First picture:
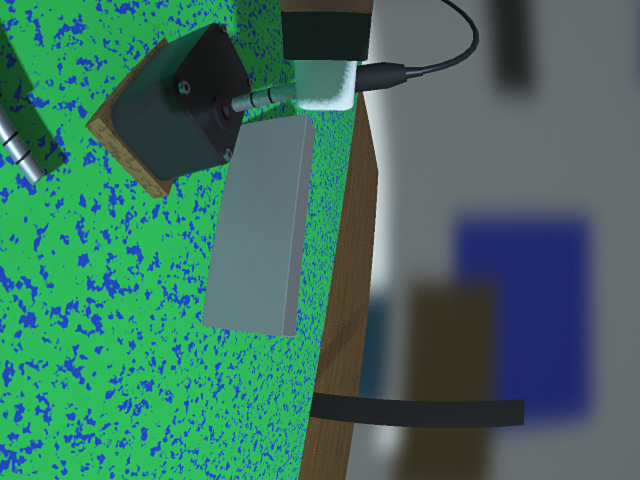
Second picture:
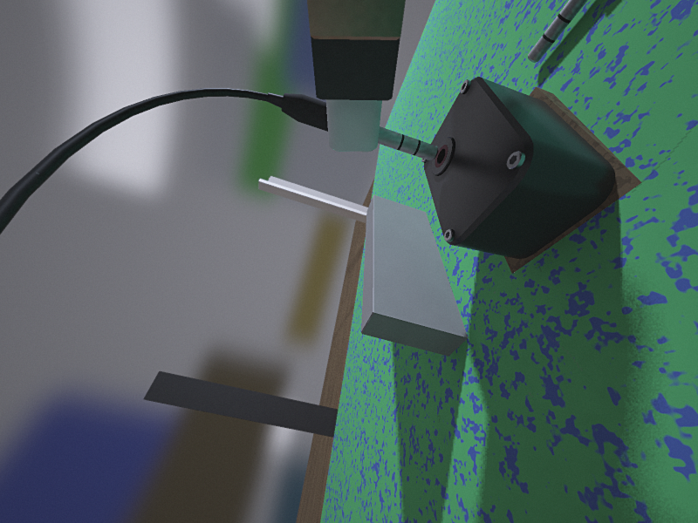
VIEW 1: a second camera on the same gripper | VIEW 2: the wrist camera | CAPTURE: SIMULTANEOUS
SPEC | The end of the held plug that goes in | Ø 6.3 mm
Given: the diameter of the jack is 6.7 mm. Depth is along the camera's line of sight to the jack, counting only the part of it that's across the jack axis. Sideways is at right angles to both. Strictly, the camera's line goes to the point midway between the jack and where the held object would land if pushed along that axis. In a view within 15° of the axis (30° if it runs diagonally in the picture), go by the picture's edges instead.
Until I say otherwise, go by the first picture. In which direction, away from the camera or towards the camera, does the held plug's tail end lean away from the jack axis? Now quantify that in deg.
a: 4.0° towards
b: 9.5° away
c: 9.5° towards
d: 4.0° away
a
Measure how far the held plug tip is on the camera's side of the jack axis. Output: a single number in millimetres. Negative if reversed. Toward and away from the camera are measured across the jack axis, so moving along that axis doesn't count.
-1.0
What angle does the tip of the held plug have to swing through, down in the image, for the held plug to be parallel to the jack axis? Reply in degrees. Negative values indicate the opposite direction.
1.9
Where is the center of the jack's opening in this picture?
(225, 112)
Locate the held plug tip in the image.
(233, 105)
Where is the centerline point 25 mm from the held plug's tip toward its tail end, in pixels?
(291, 91)
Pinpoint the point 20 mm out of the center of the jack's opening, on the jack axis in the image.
(271, 98)
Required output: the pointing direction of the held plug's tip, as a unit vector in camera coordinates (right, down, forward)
[-0.96, 0.07, 0.27]
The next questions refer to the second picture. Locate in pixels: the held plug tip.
(435, 154)
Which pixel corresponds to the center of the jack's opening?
(441, 156)
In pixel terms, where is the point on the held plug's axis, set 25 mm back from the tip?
(382, 136)
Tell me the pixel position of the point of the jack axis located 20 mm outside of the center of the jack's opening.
(400, 144)
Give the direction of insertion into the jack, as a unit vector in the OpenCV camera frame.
[0.96, 0.17, 0.21]
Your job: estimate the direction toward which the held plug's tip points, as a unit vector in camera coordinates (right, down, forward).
[0.96, 0.23, 0.17]
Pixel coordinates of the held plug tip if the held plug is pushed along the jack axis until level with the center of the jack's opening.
(443, 156)
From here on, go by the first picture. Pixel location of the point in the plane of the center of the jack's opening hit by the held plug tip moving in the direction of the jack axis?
(225, 107)
